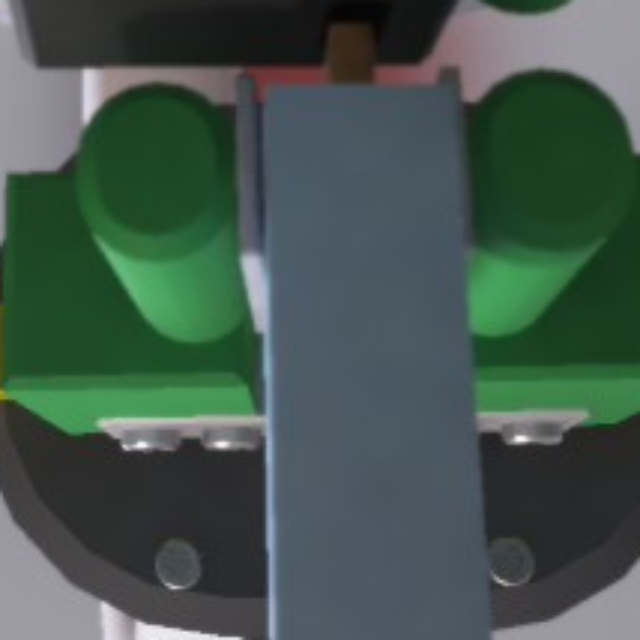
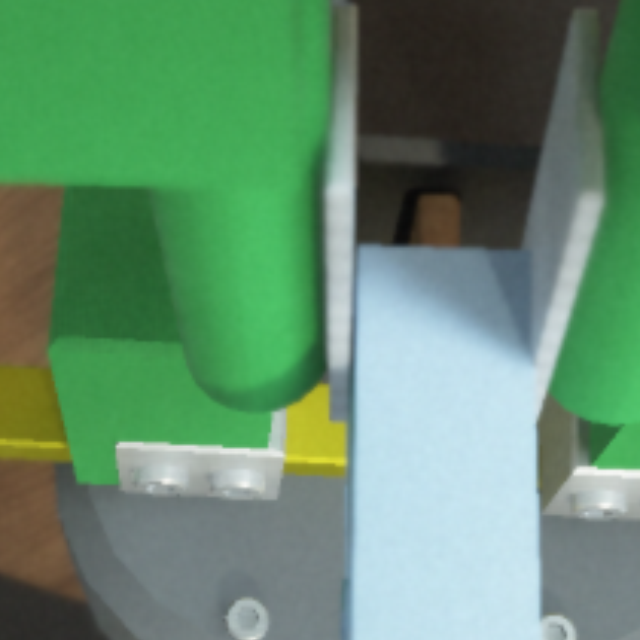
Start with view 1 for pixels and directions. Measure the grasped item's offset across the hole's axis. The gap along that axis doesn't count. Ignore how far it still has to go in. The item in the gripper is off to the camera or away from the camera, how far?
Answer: Away from the camera, 2 mm.
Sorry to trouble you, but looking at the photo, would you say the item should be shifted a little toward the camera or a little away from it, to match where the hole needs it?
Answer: toward
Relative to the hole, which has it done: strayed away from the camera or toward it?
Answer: away
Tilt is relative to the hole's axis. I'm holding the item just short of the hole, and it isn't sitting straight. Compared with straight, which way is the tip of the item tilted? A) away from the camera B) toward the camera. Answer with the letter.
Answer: A
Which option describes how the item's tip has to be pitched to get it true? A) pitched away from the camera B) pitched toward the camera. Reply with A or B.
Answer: B
